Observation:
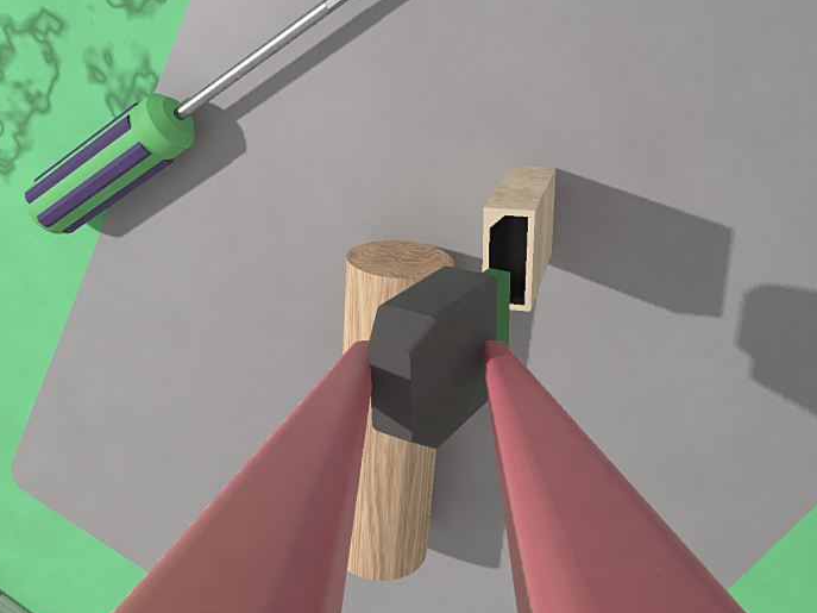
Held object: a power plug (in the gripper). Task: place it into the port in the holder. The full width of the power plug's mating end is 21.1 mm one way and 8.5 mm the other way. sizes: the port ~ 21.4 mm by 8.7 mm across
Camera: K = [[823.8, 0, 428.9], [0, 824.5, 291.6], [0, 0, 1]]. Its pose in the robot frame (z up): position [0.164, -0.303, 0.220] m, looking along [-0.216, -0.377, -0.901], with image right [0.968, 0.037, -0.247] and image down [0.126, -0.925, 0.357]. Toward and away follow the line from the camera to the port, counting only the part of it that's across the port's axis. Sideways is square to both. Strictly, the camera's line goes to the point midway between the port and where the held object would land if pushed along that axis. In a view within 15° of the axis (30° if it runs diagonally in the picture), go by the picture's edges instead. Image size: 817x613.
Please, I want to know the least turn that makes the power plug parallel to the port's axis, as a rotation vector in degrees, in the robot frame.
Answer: [-2, 18, 0]
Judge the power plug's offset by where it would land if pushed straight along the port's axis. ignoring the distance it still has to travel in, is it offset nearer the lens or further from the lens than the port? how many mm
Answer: further from the lens, 7 mm
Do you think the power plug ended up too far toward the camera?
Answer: No
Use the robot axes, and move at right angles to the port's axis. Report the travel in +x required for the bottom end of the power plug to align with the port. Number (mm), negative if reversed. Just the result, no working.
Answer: 0
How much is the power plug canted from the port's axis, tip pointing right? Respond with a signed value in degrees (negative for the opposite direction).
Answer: 16
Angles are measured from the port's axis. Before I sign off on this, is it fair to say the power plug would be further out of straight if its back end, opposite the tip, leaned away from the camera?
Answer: Yes
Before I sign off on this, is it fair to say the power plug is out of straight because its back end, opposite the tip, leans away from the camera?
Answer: Yes
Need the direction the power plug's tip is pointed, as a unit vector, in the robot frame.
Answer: [0.30, 0.04, -0.95]
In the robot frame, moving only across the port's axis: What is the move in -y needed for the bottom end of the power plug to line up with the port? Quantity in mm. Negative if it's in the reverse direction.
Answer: -7
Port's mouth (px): [507, 260]
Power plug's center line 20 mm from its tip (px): [444, 350]
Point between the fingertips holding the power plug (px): [429, 349]
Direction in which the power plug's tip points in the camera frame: [0.53, -0.34, 0.78]
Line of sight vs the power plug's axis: 36°
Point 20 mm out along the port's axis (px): [491, 291]
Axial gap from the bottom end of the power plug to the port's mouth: 15 mm
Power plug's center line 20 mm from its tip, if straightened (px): [473, 353]
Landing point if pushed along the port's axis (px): [503, 289]
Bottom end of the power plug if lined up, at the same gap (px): [496, 282]
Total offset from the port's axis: 7 mm
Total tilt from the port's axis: 18°
